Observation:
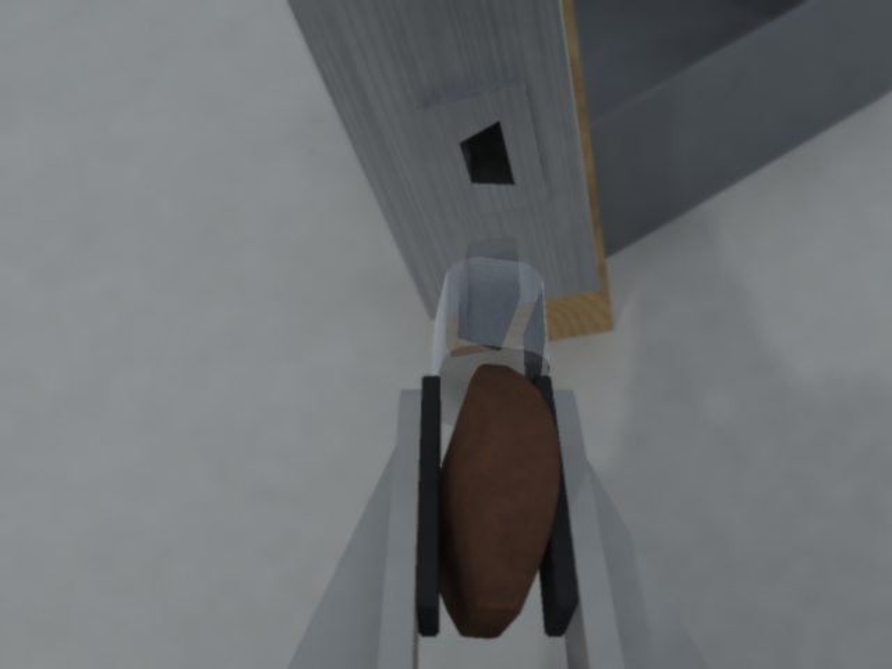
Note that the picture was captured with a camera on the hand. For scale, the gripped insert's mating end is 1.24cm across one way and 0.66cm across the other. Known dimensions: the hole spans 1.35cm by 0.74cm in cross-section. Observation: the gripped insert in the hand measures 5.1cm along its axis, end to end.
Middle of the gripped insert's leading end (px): (485,262)
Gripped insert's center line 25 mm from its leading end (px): (486,405)
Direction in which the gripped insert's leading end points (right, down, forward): [0.03, -0.79, 0.62]
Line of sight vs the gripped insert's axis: 46°
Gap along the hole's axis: 23 mm
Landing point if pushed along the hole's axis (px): (480,167)
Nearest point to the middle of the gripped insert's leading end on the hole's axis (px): (492,254)
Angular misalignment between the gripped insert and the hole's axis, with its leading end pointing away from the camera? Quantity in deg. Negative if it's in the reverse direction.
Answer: -2
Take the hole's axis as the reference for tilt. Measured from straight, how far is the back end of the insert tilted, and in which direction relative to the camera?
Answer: 2°, away from the camera
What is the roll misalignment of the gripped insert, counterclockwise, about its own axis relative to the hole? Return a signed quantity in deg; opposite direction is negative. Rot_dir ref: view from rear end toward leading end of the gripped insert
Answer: -24
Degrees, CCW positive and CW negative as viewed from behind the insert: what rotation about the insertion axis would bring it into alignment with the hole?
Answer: 24°
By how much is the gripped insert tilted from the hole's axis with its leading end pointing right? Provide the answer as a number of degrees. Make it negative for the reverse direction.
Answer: 2
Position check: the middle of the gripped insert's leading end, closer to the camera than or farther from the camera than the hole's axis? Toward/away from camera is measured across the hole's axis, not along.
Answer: Farther
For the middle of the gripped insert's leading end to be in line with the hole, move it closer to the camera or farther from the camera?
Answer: Closer
